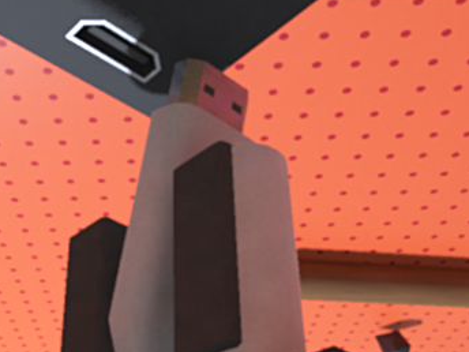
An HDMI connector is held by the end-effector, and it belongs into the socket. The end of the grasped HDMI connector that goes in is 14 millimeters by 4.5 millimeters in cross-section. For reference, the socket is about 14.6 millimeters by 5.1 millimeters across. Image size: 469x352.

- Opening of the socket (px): (119, 49)
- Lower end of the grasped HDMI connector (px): (217, 78)
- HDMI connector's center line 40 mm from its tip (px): (171, 325)
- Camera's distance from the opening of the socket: 11.7 cm
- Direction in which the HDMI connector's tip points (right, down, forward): [0.19, -0.95, 0.25]
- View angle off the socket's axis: 45.0 deg
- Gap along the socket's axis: 4.2 mm
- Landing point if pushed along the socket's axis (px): (215, 59)

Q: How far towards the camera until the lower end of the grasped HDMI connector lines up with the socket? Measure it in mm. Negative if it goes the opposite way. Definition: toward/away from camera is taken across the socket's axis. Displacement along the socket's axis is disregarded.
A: 3.0

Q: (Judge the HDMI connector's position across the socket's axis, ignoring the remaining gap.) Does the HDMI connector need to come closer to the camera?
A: Yes.

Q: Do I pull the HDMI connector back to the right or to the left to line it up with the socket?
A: left

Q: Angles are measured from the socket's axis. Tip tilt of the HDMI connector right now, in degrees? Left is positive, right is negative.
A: -11.8°

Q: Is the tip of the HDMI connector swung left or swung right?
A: It's swung right.

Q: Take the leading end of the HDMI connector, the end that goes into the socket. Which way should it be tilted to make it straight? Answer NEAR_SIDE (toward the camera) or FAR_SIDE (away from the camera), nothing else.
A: FAR_SIDE

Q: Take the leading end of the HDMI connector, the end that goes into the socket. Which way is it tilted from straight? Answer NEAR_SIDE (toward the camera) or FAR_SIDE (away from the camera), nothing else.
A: NEAR_SIDE
